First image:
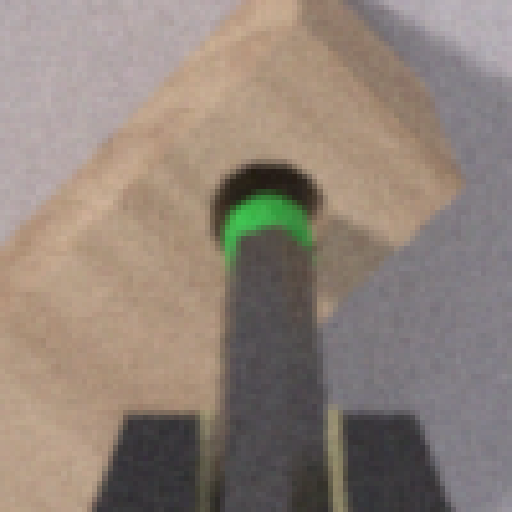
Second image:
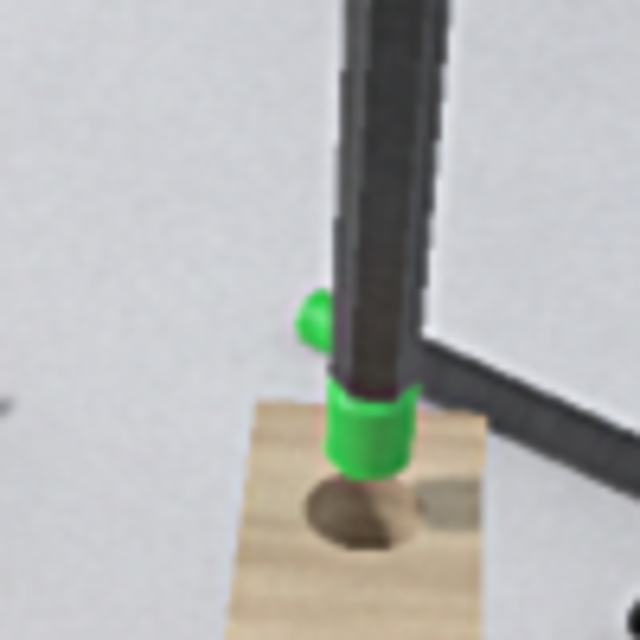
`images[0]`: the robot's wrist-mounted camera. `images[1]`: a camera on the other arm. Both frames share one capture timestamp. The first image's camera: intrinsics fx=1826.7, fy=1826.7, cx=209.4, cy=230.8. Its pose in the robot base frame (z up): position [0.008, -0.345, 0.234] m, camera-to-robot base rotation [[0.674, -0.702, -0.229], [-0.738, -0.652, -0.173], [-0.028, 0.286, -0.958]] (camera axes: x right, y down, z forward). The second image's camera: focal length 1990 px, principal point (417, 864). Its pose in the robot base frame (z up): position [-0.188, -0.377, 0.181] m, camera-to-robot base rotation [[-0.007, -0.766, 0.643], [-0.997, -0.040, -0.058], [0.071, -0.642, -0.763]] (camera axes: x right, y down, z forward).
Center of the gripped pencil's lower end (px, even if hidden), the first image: (268, 235)
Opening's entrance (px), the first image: (268, 217)
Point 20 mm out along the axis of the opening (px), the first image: (268, 276)
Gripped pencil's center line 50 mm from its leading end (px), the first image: (270, 426)
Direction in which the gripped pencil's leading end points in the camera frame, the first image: [0.03, -0.29, 0.96]
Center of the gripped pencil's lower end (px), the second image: (368, 459)
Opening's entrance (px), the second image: (364, 510)
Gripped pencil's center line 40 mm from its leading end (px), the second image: (392, 77)
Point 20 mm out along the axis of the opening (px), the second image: (375, 344)
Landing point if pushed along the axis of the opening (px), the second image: (364, 510)
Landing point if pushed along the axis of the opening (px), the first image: (268, 217)

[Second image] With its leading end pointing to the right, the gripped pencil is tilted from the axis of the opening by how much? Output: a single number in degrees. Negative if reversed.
0
